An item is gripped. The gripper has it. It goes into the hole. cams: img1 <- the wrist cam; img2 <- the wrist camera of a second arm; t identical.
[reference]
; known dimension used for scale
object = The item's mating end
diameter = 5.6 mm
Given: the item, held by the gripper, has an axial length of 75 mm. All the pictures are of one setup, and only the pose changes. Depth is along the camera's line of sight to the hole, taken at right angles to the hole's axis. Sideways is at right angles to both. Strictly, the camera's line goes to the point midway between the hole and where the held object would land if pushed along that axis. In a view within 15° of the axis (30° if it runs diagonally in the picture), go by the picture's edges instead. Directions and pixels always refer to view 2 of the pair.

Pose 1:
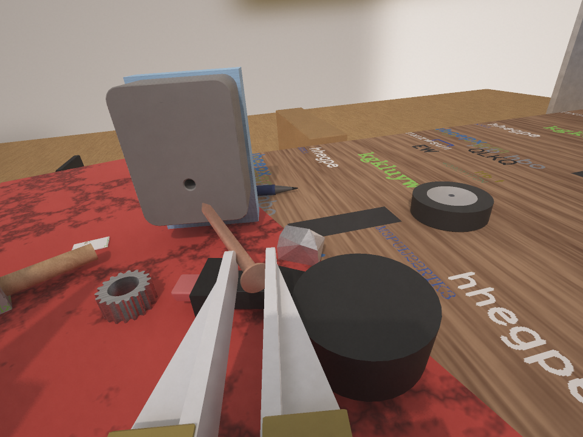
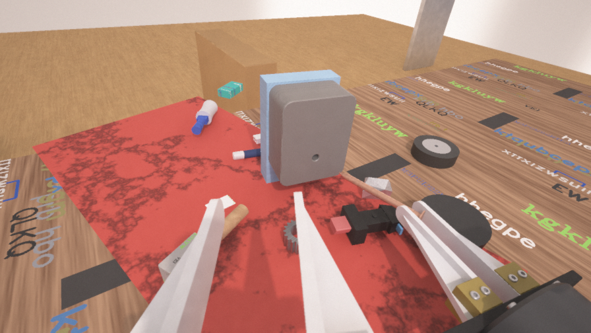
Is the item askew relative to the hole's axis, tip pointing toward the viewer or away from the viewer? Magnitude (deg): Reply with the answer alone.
Toward, 16 degrees
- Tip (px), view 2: [339, 172]
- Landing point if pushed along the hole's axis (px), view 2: [327, 157]

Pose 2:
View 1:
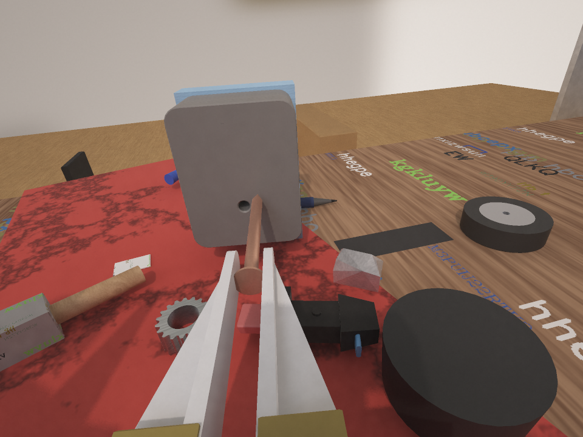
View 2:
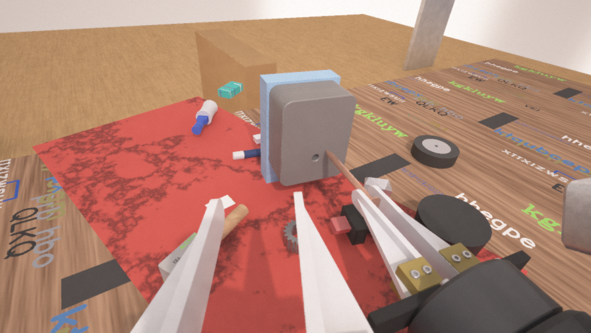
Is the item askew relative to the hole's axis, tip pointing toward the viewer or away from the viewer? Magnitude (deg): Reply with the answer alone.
Away, 1 degree
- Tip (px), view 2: [326, 150]
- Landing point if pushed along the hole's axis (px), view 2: [325, 149]

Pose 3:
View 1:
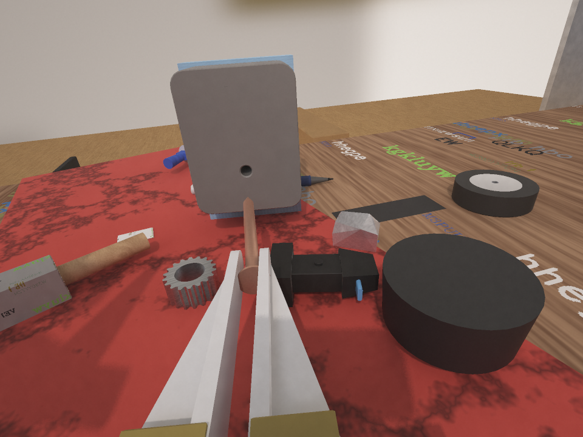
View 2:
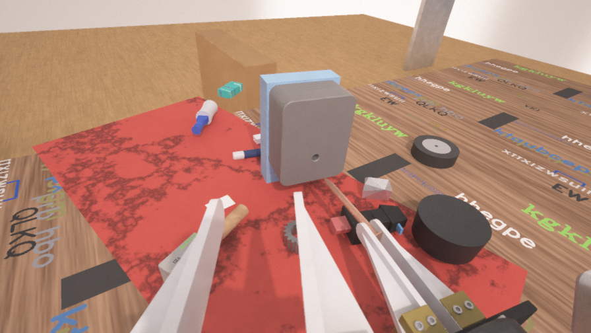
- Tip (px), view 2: [324, 177]
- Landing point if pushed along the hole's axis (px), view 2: [315, 165]

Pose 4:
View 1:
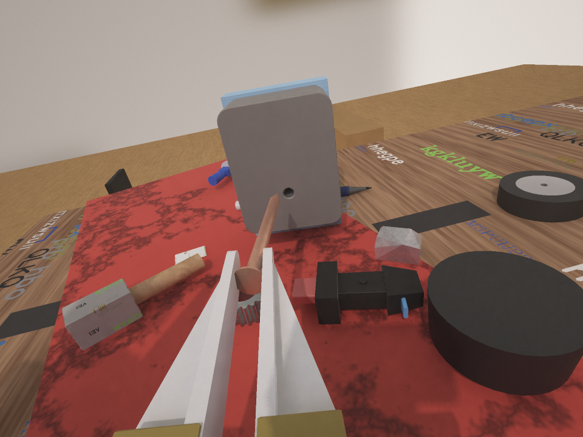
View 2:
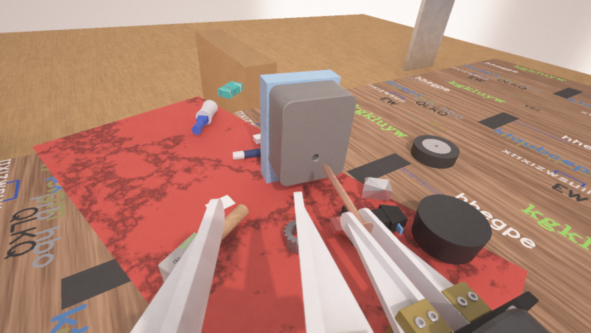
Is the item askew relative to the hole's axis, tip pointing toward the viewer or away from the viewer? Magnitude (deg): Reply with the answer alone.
Away, 4 degrees
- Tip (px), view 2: [322, 163]
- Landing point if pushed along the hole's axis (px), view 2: [311, 148]
